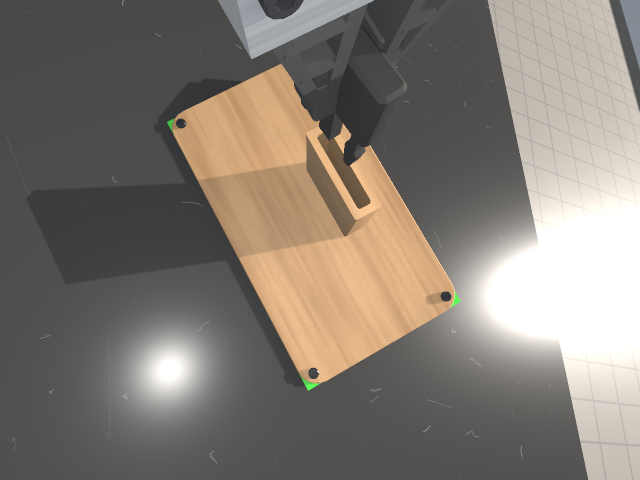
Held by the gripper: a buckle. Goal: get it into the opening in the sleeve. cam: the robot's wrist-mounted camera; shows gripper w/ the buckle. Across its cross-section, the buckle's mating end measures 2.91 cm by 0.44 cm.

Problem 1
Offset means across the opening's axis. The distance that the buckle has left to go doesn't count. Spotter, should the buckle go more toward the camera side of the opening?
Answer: Yes
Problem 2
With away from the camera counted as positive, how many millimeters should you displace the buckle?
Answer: -8 mm
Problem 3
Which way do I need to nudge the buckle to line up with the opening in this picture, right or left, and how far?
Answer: Right, 7 mm
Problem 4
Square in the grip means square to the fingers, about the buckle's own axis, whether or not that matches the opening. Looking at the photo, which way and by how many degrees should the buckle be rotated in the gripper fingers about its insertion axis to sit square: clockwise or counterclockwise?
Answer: clockwise, 7°
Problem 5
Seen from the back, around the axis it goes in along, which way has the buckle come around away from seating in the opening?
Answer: Counterclockwise
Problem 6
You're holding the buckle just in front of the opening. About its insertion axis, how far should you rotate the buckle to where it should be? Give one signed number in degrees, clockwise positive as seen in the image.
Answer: +7°
